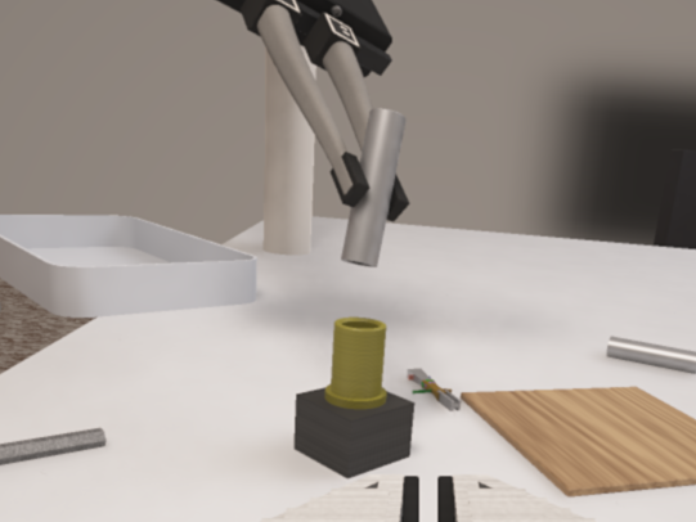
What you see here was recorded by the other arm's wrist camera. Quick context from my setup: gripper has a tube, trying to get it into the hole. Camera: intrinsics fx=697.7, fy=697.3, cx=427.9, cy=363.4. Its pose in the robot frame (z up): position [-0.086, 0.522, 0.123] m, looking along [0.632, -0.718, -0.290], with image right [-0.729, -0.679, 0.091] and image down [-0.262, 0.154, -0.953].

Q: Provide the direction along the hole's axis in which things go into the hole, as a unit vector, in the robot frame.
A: [0.00, 0.00, -1.00]
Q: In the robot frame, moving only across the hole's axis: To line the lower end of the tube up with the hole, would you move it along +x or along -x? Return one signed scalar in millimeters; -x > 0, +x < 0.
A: +3
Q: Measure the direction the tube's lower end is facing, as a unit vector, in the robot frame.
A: [-0.11, 0.27, -0.96]
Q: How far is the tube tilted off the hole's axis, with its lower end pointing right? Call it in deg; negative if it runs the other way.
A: -7
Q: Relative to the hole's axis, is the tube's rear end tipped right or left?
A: Right
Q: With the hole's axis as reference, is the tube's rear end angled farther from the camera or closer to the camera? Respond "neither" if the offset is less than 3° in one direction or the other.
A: Farther
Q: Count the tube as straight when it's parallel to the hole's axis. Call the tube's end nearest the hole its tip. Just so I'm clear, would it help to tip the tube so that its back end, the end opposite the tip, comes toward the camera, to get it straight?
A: Yes
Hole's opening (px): [360, 323]
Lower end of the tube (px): [359, 263]
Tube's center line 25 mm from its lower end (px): [371, 198]
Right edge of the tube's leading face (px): [377, 267]
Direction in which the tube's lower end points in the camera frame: [-0.19, 0.98, 0.02]
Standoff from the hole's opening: 22 mm
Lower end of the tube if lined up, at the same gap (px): [364, 265]
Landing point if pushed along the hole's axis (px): [355, 321]
